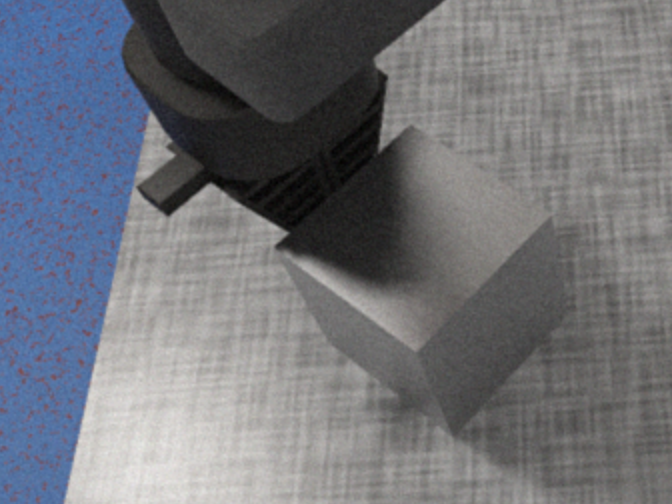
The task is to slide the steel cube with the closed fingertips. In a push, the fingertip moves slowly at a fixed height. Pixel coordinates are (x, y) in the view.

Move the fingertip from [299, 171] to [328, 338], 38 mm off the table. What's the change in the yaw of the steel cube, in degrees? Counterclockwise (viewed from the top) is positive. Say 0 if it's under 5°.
38
